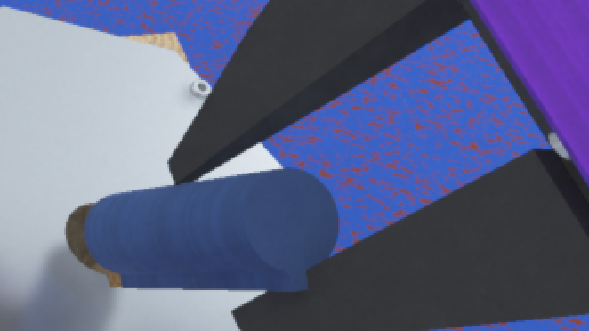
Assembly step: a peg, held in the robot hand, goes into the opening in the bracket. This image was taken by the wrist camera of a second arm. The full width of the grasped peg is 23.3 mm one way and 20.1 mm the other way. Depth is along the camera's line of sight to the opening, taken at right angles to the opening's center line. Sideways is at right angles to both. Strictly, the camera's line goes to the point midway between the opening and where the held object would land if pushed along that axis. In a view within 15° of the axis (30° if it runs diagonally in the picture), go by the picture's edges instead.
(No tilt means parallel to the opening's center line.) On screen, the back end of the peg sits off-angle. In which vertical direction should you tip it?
Up
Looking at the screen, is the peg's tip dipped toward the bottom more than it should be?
No
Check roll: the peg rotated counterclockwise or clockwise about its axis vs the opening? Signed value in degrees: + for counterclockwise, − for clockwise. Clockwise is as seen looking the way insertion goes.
2
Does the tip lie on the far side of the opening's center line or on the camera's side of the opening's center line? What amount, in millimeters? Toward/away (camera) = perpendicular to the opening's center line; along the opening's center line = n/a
3.2 mm to the camera's side
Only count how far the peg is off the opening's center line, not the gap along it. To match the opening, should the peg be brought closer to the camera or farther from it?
Farther
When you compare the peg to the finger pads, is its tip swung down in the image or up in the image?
Up
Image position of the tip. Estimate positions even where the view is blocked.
(121, 233)
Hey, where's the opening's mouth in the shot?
(103, 238)
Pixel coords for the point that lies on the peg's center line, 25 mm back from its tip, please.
(180, 228)
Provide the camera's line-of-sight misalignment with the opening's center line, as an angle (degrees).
36
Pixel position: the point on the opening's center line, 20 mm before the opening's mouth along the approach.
(138, 204)
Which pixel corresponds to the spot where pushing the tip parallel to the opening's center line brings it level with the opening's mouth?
(102, 251)
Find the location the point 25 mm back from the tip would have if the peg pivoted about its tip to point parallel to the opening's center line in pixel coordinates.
(171, 187)
